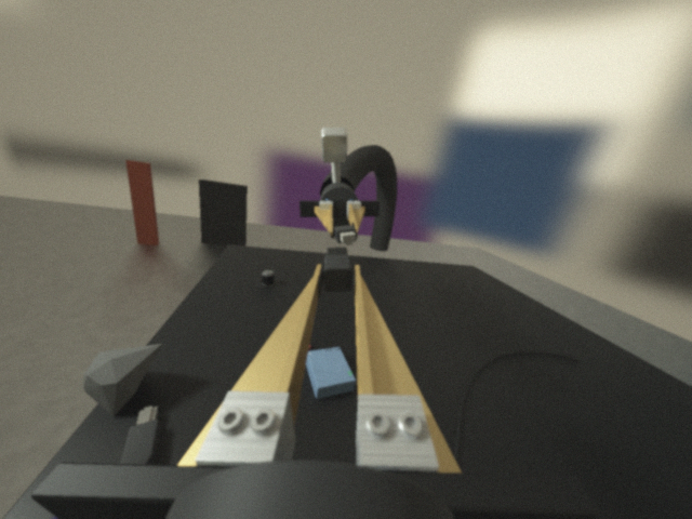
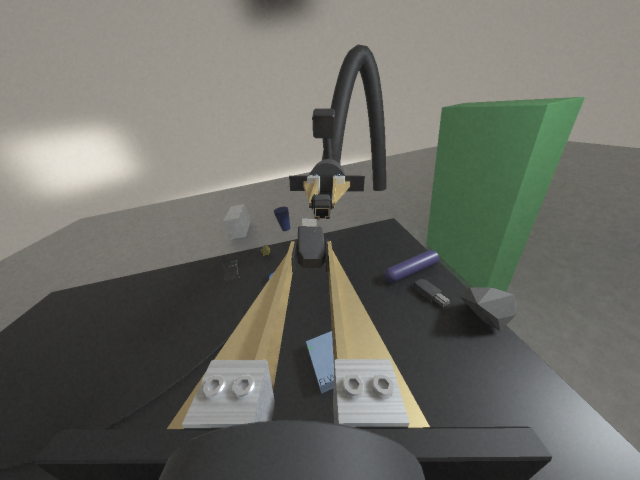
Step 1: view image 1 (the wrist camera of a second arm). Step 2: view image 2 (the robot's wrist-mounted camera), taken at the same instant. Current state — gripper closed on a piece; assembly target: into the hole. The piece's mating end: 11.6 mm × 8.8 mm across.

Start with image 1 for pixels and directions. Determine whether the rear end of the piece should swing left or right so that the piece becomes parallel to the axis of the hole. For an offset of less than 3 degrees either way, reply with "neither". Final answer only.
Right
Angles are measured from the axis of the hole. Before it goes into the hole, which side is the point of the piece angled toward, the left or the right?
It's angled toward the right.
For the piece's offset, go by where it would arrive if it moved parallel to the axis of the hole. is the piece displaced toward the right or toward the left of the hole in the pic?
toward the right
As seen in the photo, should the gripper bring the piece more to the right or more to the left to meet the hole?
It should bring it more to the left.
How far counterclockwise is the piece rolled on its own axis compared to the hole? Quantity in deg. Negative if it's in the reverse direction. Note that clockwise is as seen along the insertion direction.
-5
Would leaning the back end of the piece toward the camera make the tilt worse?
No
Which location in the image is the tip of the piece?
x=349, y=238
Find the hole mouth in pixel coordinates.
x=337, y=255
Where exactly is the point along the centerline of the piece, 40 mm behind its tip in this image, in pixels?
x=343, y=232
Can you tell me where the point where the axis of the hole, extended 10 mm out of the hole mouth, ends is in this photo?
x=336, y=250
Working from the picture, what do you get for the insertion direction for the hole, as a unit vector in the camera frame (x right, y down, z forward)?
[0.06, 0.45, -0.89]
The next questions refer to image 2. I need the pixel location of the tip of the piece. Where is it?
x=308, y=222
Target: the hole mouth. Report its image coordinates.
x=322, y=212
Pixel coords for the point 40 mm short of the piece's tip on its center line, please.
x=311, y=254
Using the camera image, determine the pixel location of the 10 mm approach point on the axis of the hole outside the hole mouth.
x=322, y=215
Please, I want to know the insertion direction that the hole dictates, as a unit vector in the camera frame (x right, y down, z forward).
[0.00, -0.43, 0.90]
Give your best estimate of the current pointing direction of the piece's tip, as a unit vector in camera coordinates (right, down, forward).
[-0.08, -0.61, 0.79]
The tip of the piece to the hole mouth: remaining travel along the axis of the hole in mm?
29.6 mm
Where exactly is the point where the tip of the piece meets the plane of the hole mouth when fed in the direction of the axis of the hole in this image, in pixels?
x=310, y=210
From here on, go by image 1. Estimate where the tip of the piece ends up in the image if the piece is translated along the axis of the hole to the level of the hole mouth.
x=352, y=253
